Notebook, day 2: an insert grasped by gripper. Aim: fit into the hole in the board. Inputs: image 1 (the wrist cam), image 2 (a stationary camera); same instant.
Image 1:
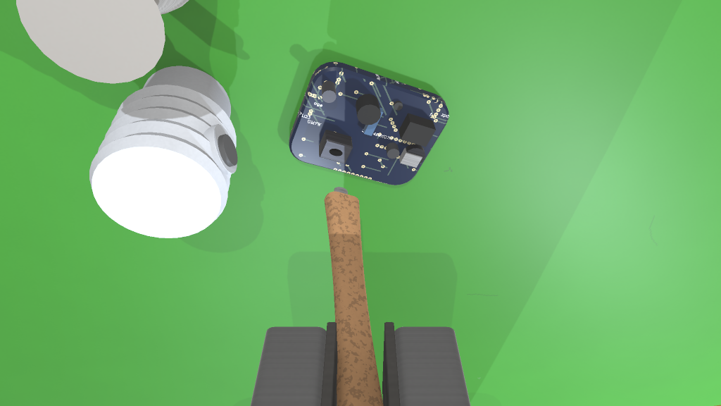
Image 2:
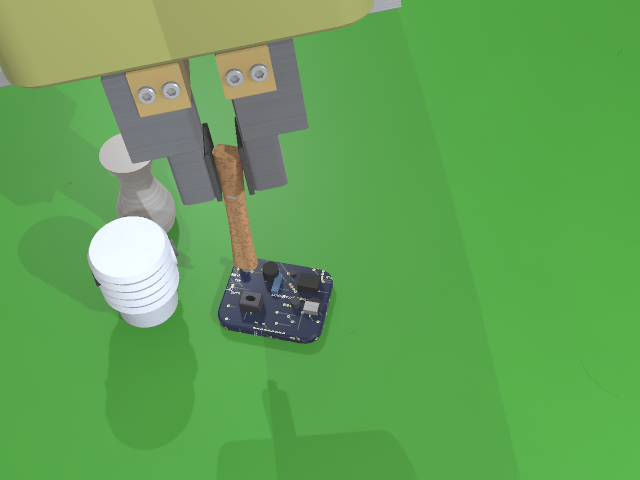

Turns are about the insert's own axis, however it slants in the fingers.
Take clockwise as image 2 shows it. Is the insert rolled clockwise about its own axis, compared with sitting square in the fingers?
Yes
